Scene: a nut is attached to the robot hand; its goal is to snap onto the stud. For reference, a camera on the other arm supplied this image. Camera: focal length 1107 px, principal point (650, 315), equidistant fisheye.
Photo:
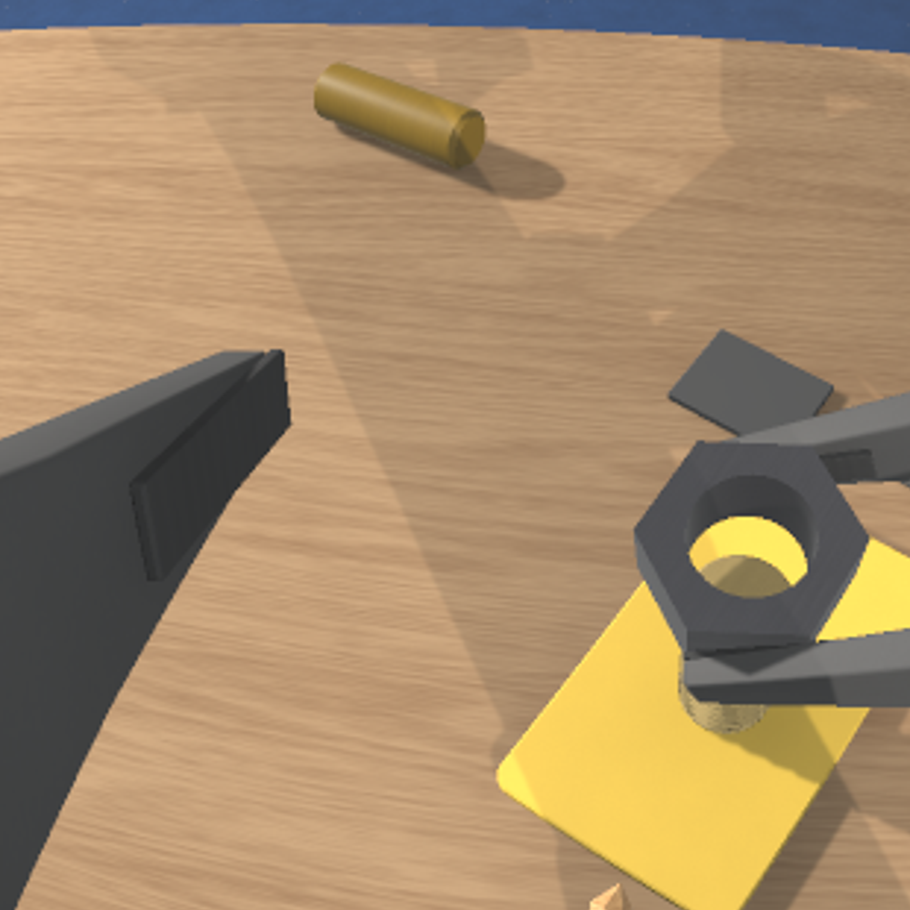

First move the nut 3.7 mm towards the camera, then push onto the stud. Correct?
Not yet. Swing the nut's back end 7 deg away from the camera, pivoting on its bottom. Then make that move, and guide it straight on.
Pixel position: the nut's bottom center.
(746, 572)
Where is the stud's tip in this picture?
(740, 602)
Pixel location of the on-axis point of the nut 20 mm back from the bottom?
(752, 535)
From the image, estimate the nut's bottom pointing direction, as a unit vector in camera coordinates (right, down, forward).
[0.03, 0.55, 0.83]
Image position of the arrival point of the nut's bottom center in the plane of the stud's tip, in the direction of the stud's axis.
(744, 586)
